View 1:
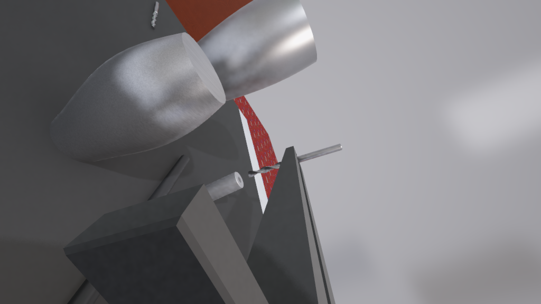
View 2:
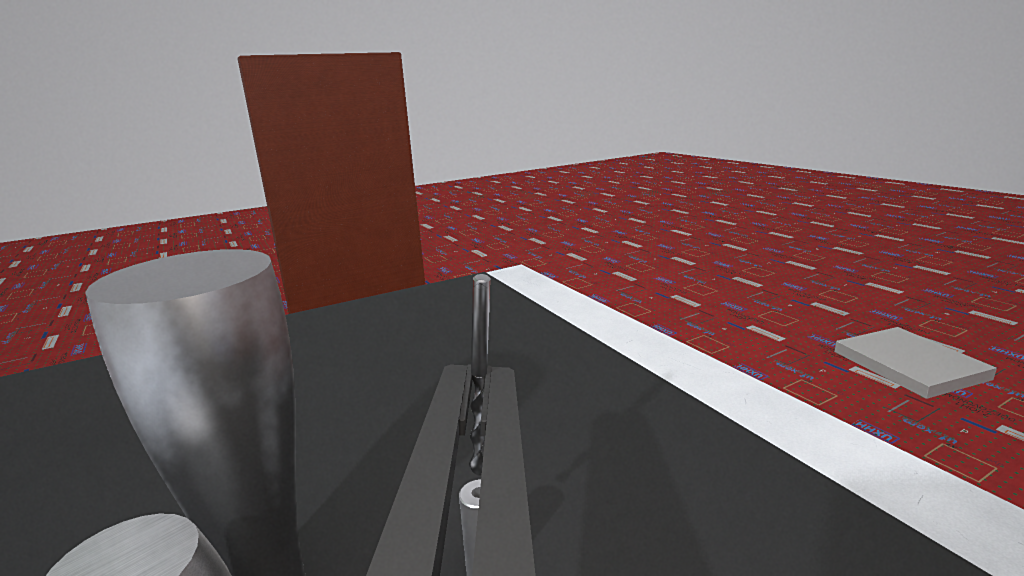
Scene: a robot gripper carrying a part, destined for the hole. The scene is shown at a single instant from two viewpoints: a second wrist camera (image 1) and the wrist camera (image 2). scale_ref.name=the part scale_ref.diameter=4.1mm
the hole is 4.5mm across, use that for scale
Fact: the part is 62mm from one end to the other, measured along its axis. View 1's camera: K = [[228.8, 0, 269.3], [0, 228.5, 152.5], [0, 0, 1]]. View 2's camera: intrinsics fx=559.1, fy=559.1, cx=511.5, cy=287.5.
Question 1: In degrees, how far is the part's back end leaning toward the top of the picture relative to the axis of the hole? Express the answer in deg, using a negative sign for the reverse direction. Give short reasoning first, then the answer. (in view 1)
Leading end at [248, 174]
50 mm back along its center line: [322, 152]
If it were straight, that would be at [318, 142]
The difference has a component of 10.2 px toward the bottom of the picture
At about 1.6 px/mm, that's 10.2 / 1.6 = 6.4 mm
Its back end leans asin(6.4 / 50) = 7° that way, so its leading end points toward the top of the picture
Answer: -7

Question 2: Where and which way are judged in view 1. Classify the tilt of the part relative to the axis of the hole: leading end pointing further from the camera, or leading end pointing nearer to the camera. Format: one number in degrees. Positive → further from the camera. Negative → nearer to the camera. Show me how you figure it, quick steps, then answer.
If it were straight, the part would be seen about 75° from end-on
It's seen about 71° from end-on
Its back end leans 75 - 71 = 4° nearer to the camera, so its leading end points further from the camera
Answer: 4
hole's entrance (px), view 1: [239, 179]
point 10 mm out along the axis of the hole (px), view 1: [252, 173]
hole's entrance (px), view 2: [479, 492]
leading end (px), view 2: [476, 471]
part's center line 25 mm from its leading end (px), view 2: [478, 401]
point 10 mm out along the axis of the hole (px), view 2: [476, 463]
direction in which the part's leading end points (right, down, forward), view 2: [-0.05, 0.89, 0.45]
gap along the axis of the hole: 7.2 mm
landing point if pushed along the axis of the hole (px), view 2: [477, 491]
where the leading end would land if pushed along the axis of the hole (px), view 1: [239, 178]
